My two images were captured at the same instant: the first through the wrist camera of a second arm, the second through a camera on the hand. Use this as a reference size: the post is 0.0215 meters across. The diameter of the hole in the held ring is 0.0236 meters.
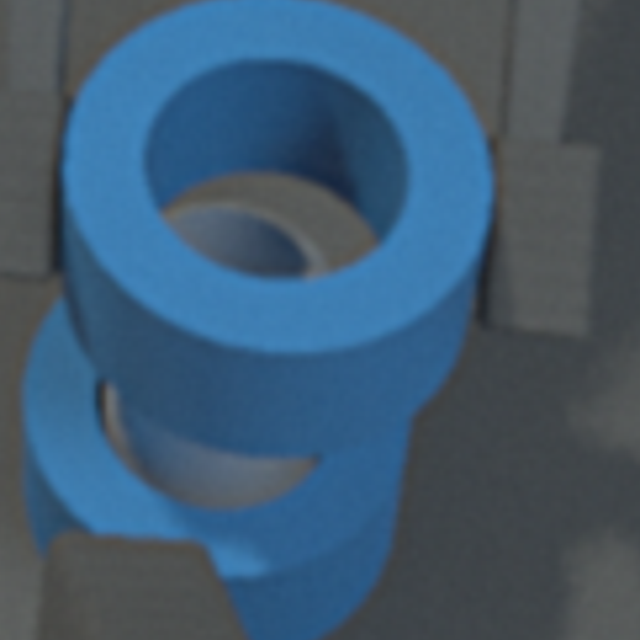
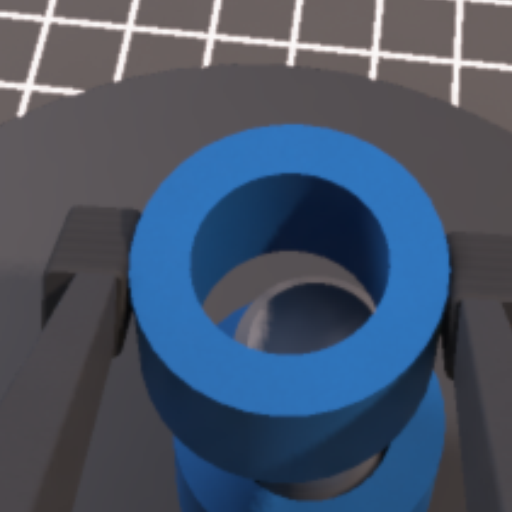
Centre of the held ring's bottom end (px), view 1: [262, 279]
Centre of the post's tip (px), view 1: [223, 287]
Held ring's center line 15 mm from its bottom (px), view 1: [273, 192]
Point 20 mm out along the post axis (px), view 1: [232, 170]
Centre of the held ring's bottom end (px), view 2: [288, 335]
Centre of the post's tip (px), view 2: [315, 344]
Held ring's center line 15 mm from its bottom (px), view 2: [289, 277]
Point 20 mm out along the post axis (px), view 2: [322, 268]
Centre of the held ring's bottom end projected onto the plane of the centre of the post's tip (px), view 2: [288, 342]
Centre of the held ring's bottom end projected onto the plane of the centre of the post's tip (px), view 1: [261, 291]
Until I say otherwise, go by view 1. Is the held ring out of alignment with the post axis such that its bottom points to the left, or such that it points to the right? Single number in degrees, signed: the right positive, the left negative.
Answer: -1
